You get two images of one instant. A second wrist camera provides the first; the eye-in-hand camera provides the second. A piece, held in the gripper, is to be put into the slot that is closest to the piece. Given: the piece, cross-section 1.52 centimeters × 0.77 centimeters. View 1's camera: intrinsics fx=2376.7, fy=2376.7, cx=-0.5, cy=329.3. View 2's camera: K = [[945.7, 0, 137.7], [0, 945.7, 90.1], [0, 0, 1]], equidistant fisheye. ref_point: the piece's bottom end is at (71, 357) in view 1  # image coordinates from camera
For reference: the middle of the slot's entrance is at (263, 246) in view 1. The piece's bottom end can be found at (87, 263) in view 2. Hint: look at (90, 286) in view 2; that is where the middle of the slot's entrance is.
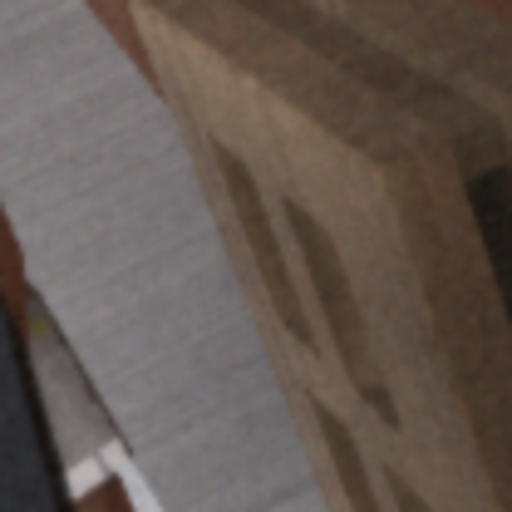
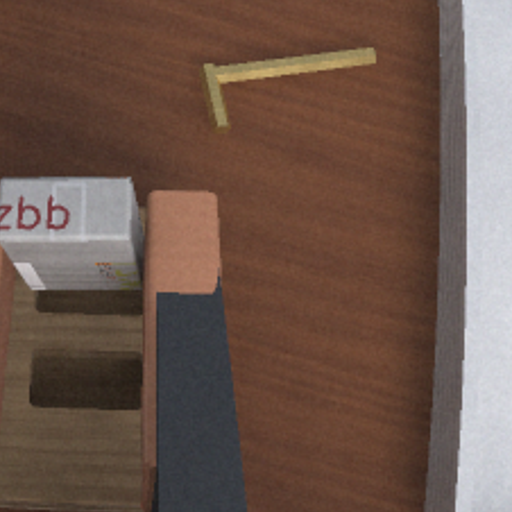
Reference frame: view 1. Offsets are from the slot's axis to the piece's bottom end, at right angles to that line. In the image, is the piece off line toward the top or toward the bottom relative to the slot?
Toward the bottom
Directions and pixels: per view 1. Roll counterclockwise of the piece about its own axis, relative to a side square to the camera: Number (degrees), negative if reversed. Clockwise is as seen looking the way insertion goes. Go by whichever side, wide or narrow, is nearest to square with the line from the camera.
-27.0
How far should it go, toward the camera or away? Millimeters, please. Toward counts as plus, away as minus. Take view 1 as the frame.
-2 mm
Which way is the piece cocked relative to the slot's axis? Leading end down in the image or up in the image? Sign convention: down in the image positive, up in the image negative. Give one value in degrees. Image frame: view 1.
-6.7
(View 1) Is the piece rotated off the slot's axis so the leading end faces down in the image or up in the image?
up
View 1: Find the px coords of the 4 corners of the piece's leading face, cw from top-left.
(9, 262), (39, 292), (133, 451), (101, 418)
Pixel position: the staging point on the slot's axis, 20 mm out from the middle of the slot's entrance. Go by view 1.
(10, 372)
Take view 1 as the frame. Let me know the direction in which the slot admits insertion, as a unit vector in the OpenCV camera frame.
[0.89, -0.44, 0.08]
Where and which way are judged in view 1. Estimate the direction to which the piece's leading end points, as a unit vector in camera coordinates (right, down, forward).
[0.83, -0.55, 0.08]
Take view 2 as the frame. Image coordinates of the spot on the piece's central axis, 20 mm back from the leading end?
(64, 210)
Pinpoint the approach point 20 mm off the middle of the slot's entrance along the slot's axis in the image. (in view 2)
(87, 237)
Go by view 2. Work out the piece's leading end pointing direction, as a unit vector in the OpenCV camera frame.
[0.08, 0.47, 0.88]
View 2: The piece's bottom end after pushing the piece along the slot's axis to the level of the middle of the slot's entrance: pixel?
(90, 300)
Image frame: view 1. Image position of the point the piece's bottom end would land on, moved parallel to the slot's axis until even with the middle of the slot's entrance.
(274, 255)
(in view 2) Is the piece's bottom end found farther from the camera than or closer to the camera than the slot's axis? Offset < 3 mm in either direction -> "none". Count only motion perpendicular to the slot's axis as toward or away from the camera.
none
